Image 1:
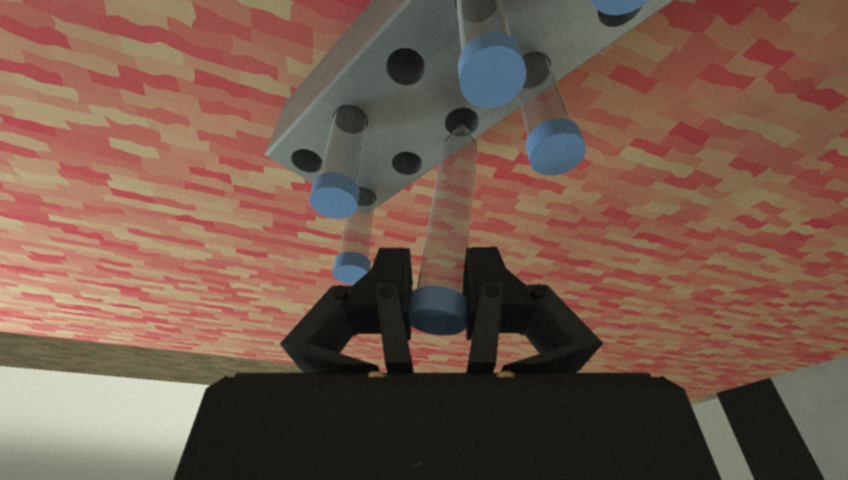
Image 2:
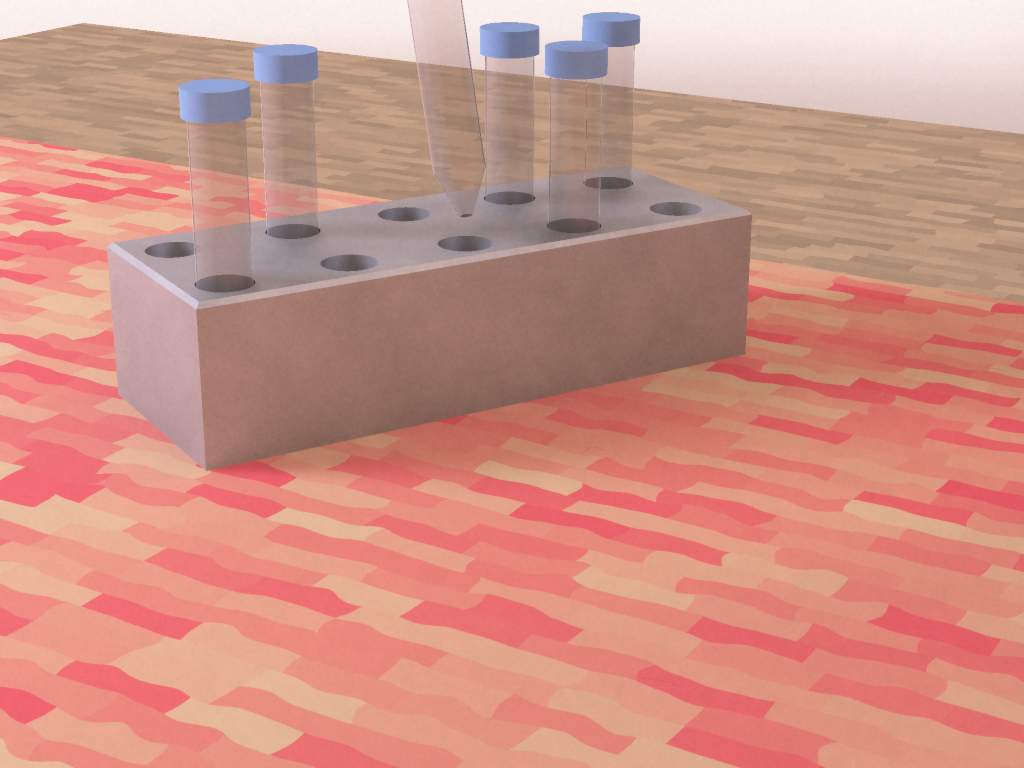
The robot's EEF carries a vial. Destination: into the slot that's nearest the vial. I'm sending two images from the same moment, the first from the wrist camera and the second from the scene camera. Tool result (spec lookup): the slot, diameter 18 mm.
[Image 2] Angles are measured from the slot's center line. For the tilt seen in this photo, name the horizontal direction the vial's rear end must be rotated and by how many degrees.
Right, 8°
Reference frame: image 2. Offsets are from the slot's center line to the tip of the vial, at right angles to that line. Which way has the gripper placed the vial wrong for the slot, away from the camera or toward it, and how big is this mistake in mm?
Away from the camera, 2.8 mm.
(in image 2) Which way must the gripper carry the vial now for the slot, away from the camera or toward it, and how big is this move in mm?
Toward the camera, 2.8 mm.
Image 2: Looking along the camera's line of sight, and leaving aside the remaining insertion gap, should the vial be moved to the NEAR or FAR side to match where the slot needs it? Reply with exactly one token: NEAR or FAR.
NEAR
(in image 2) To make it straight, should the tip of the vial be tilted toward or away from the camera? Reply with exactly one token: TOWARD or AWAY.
AWAY
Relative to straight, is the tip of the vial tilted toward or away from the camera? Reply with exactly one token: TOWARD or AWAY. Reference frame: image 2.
TOWARD
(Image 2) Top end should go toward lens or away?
toward
